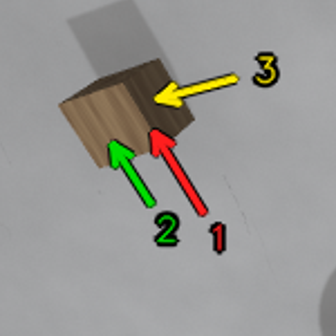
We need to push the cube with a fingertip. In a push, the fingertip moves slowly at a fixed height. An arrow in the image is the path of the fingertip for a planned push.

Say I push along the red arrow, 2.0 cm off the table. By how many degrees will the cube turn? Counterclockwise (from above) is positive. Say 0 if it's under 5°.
27
